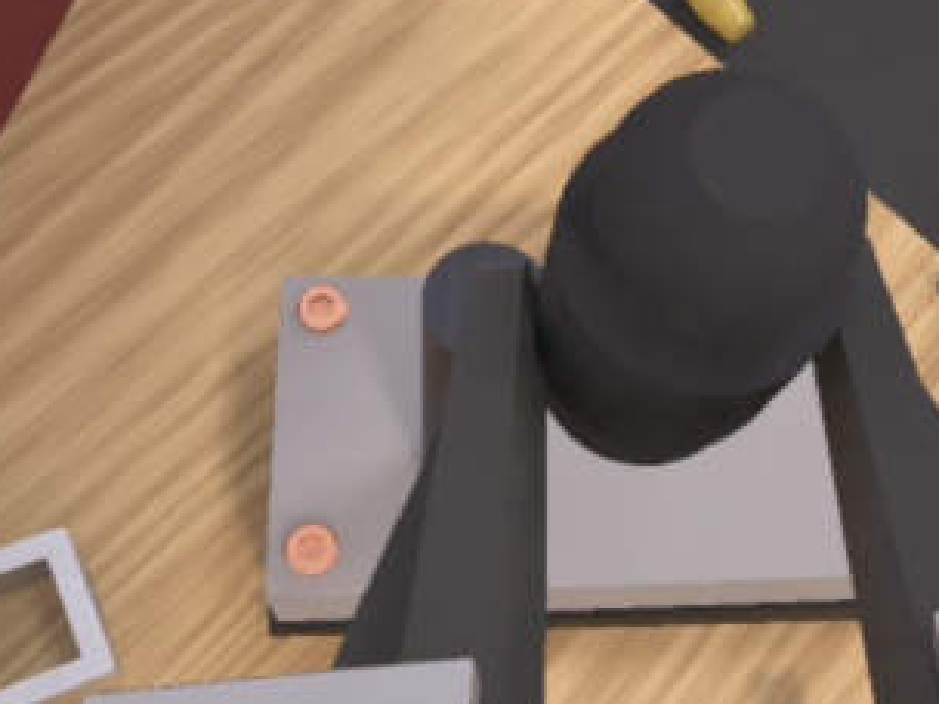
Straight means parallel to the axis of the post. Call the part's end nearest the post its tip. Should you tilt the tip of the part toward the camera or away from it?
toward
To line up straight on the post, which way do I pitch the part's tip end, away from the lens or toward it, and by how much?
Toward the lens, 3°
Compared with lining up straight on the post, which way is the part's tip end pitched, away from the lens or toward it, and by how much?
Away from the lens, 3°
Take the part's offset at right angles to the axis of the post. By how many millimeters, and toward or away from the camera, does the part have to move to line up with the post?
8.8 mm away from the camera.
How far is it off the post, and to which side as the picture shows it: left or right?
13.9 mm to the right
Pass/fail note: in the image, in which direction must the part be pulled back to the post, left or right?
Left
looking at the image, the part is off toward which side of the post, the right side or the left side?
the right side
